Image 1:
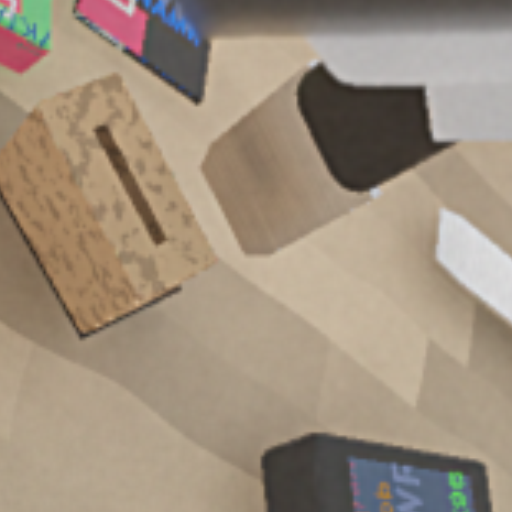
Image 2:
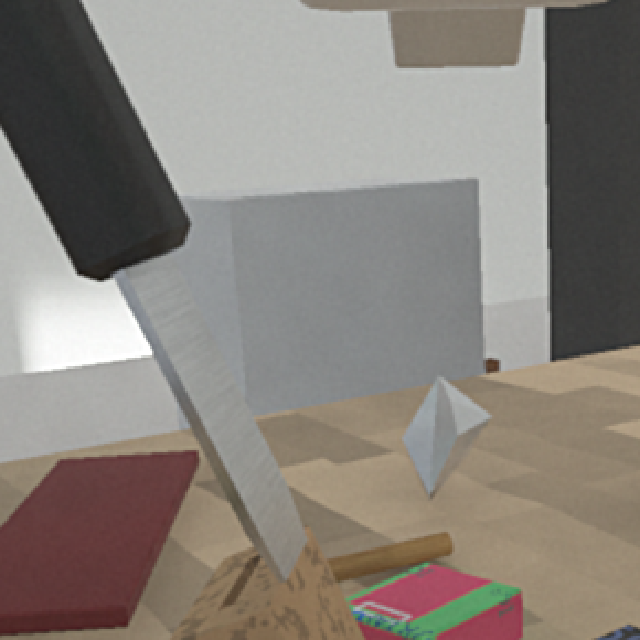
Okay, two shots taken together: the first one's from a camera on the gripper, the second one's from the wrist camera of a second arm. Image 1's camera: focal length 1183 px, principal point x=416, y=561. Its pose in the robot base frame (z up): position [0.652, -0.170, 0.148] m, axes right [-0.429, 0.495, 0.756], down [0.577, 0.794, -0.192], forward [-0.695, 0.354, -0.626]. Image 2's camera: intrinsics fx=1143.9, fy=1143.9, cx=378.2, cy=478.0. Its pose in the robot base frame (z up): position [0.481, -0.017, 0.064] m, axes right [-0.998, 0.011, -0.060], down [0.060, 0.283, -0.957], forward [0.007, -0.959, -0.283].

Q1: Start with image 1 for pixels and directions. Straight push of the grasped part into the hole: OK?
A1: Not yet. Shift the grasped part 15 mm left and 2 mm up in the image. Then guide it straight in.
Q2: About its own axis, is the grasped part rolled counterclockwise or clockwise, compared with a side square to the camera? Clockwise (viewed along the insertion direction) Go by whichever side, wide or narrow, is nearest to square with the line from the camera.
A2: clockwise
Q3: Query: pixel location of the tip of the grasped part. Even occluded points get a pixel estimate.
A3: x=224, y=211
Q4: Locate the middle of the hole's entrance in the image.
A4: x=130, y=185
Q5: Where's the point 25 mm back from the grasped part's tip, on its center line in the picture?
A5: x=288, y=168
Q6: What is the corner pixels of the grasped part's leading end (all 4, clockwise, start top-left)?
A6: x=199, y=168, x=203, y=166, x=249, y=254, x=245, y=256
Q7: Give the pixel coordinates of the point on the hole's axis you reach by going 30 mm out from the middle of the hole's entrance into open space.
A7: x=200, y=126
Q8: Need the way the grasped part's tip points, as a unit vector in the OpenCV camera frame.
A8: [-0.52, 0.00, 0.86]
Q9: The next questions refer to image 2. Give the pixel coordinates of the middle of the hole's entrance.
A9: x=242, y=579
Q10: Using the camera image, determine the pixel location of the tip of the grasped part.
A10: x=294, y=560
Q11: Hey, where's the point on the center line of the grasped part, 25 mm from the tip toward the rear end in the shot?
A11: x=209, y=394
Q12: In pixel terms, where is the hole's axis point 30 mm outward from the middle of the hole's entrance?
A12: x=148, y=394
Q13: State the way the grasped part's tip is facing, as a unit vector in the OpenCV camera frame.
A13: [0.42, 0.88, 0.21]
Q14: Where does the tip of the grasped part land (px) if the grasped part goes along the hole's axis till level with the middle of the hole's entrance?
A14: x=302, y=576
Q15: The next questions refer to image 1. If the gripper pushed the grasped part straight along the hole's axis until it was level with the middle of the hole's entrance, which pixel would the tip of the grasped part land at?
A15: x=218, y=215
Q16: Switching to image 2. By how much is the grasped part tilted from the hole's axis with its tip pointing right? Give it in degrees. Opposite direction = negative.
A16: 1
